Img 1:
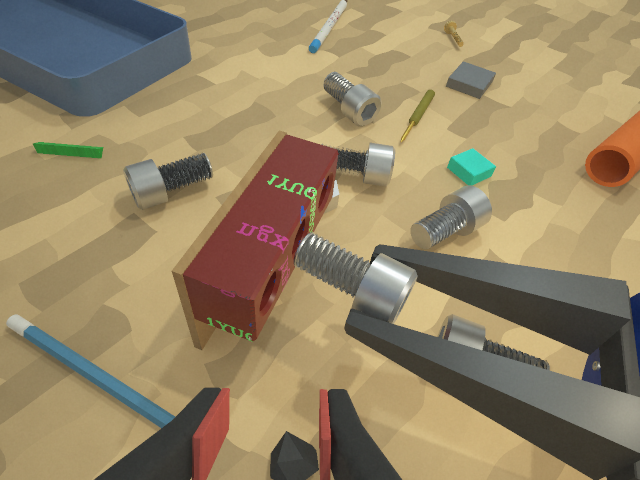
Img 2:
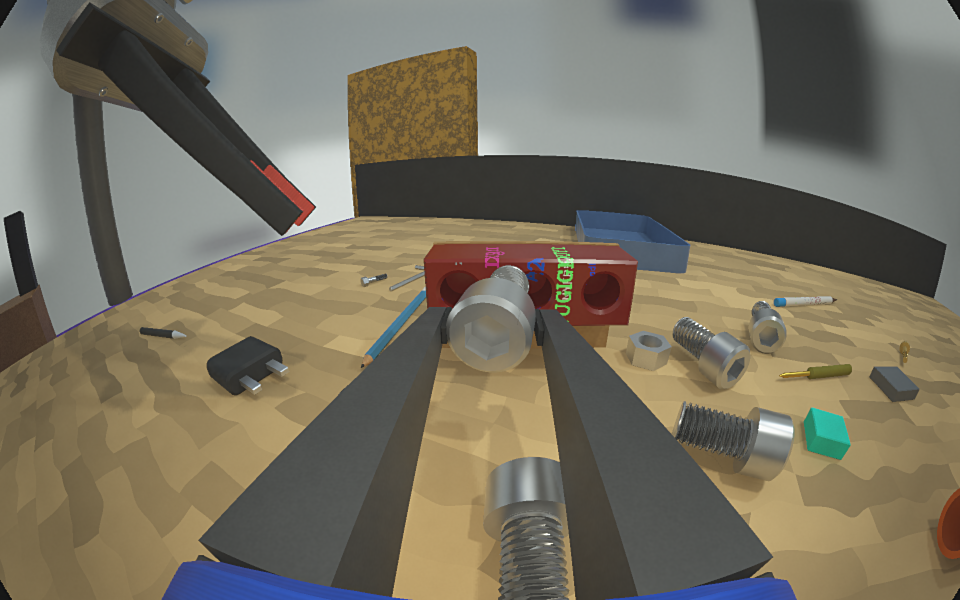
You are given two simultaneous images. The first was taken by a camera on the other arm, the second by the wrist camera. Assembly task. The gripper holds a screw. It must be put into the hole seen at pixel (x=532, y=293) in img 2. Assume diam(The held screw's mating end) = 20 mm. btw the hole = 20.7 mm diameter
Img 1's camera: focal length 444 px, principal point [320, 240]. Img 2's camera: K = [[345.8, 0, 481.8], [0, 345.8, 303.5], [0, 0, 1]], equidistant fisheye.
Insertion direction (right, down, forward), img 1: [-0.93, -0.32, 0.18]
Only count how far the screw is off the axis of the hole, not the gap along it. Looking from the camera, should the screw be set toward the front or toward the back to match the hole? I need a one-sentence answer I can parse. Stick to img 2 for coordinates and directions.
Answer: It should be set toward the back.
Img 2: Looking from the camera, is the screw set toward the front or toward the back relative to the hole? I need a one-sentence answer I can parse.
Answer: It is set toward the front.
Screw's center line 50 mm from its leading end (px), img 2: [489, 331]
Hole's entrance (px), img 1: [301, 237]
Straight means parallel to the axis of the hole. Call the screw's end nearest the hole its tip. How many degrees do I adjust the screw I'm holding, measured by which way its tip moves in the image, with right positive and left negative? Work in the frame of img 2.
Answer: -10°
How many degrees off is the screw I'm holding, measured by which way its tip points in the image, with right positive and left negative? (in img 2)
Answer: 10°
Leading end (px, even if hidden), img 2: [509, 284]
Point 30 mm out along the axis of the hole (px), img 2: [539, 318]
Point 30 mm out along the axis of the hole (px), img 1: [354, 255]
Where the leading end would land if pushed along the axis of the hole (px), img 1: [292, 245]
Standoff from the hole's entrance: 6 mm
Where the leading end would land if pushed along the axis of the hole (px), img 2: [508, 279]
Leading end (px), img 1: [303, 249]
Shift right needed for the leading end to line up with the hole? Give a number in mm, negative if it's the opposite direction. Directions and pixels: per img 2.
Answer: 11
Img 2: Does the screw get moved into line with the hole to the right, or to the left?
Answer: right
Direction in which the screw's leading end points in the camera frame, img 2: [0.21, -0.39, 0.90]
